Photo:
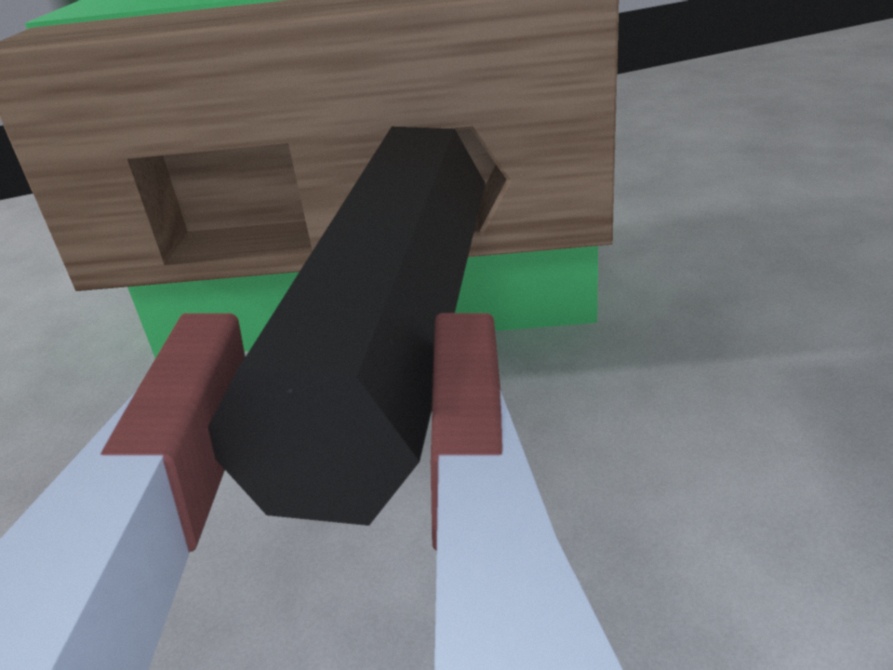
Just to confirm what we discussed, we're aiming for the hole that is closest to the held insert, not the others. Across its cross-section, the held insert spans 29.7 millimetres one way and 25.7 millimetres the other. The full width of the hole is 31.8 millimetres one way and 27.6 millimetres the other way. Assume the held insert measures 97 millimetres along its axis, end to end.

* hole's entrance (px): x=443, y=186
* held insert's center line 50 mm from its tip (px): x=381, y=280
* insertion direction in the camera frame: [0.00, -0.55, 0.84]
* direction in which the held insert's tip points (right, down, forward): [0.13, -0.53, 0.84]
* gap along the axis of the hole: 6.5 mm
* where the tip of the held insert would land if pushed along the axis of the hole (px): x=424, y=170
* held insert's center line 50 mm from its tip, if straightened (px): x=416, y=283
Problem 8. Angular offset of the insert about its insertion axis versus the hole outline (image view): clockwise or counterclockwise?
clockwise
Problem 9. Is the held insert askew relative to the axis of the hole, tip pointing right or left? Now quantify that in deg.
right, 7.4°
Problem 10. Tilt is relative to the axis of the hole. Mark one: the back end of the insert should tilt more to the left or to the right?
right
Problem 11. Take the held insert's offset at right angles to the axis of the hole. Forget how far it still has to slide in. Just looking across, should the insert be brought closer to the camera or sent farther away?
farther away
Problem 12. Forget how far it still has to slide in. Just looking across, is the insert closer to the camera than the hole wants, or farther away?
closer
